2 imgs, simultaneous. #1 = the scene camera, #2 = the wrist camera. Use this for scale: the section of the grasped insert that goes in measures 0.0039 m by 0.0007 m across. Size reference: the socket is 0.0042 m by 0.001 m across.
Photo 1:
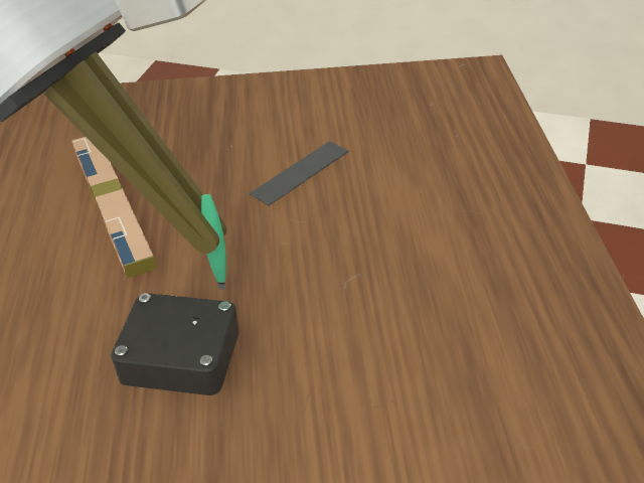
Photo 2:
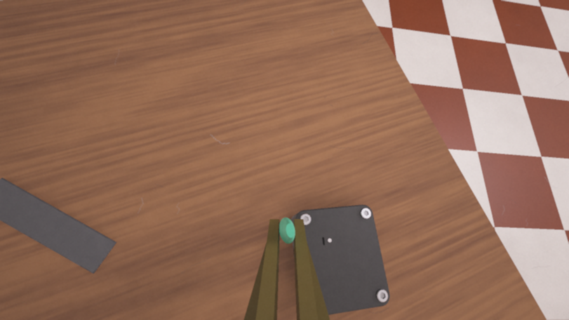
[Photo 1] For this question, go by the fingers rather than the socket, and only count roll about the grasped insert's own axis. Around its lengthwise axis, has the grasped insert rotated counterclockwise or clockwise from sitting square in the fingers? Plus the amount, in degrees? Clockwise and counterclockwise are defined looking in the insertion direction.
Unclear from this view: somewhere between 7° clockwise and 28° counterclockwise. A closer look or another angle would help.

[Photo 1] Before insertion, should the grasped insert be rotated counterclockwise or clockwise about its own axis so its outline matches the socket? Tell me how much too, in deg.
Can't tell exactly from this view: probably between 34° clockwise and 1° counterclockwise. I'd look again from closer, or from another side.

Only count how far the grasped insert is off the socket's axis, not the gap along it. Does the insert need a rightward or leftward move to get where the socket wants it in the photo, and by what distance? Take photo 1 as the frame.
Leftward, 16 mm

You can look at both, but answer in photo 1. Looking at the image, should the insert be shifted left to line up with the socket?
Yes

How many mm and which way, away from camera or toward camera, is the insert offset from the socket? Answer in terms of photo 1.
17 mm away from the camera.

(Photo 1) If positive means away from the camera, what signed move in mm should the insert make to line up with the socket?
-17 mm

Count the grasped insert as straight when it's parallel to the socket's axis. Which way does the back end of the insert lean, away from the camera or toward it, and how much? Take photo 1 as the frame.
Away from the camera, 6 degrees.

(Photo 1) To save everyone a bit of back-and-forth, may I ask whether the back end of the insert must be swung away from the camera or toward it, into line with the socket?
Toward

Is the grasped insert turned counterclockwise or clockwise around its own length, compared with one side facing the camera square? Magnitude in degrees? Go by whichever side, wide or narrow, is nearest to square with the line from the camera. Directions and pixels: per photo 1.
Hard to tell from this view: probably between 49° clockwise and 7° clockwise. I'd look again from closer, or from another side.

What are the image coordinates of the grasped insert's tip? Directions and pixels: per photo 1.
(222, 289)

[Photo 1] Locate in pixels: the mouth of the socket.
(196, 317)

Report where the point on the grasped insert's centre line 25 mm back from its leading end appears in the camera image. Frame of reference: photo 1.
(216, 251)

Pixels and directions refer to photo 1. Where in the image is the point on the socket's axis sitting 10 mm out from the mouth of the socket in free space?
(194, 304)

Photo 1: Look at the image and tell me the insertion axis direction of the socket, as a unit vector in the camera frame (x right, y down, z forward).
[0.03, 0.74, 0.67]

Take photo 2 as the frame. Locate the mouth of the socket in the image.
(323, 241)

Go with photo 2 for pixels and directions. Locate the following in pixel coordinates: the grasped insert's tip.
(283, 230)

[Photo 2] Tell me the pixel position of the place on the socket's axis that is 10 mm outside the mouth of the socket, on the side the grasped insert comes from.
(328, 240)

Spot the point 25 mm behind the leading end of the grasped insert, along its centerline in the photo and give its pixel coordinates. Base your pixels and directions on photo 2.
(285, 230)

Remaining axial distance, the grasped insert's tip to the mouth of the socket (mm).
0 mm

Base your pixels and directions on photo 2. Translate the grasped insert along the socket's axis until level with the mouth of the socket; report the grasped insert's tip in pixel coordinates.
(283, 230)

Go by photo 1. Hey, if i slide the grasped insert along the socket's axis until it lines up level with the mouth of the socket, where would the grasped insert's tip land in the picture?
(222, 289)
